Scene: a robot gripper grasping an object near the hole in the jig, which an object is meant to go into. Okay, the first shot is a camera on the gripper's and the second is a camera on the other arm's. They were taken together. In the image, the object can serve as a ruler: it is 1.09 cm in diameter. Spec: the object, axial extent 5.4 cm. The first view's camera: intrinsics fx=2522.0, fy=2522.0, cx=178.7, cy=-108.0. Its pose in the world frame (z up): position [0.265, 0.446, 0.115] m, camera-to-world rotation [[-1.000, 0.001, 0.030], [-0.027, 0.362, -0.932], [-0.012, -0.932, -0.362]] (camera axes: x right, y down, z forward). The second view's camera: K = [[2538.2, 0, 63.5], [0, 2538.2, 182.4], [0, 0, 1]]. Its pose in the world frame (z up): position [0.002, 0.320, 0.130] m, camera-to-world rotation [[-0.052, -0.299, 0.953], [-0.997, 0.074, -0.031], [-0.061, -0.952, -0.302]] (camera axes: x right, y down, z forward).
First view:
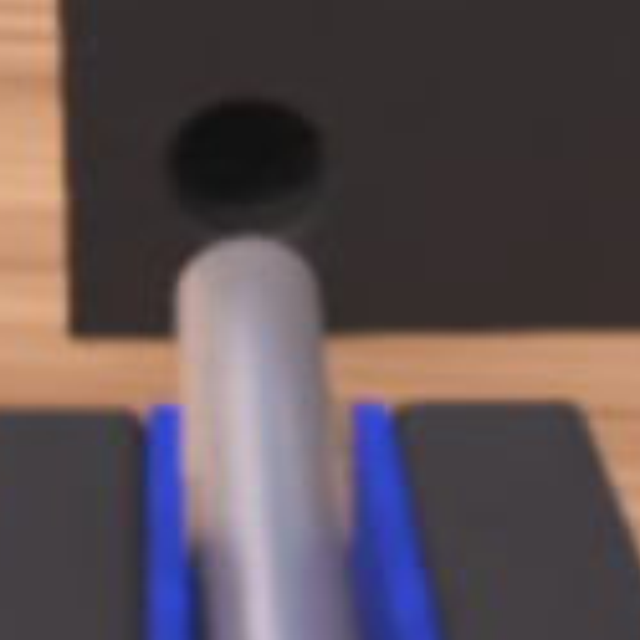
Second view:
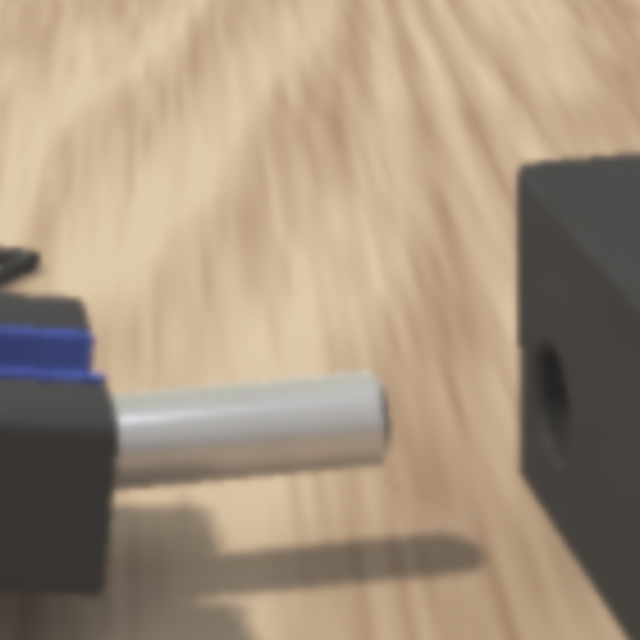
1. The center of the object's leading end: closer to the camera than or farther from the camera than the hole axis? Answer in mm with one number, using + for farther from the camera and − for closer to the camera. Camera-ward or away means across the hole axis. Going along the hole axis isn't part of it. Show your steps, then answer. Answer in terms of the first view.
The first view: tip at [247, 295], hole at [248, 175]
The second view: tip at [382, 417], hole at [551, 402]
Let g be the gap along the axis, d the offset away from the first view's camera, and s the offset to the right in the first view
s ≈ -0.8 mm
In the first view it looks 9.1 mm out along the axis: 0.46 g + 0.89 d = 9.1
In the second view it looks 18.9 mm out along the axis: 0.97 g + 0.08 d - 0.23 s = 18.9
Solving: g = 19.3 mm, d = 0.3 mm
Answer: 0.3
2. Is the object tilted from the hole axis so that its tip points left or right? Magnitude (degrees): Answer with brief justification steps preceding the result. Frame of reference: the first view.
Tip at [247, 295]
30 mm back along its center line: [265, 529]
If it were straight, that would be at [265, 529]
The difference has a component of 0.5 px left
At about 15.31 px/mm, that's 0.5 / 15.31 = 0.0 mm
Its back end leans asin(0.0 / 30) = 0° that way
Answer: 0°
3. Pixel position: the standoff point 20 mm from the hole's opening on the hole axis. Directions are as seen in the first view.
[258, 297]
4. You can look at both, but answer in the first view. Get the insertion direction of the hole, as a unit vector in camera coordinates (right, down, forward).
[-0.01, -0.36, 0.93]
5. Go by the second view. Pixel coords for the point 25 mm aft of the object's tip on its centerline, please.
[162, 438]
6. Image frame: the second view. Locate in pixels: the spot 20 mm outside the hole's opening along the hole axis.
[377, 419]
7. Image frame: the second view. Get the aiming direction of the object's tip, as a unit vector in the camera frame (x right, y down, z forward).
[0.99, -0.09, 0.07]
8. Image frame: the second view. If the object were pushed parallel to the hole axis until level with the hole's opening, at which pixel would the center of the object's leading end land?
[549, 402]
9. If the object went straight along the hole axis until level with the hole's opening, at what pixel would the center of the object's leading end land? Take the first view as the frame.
[238, 177]
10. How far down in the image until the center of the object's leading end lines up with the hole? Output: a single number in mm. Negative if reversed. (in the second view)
0.1
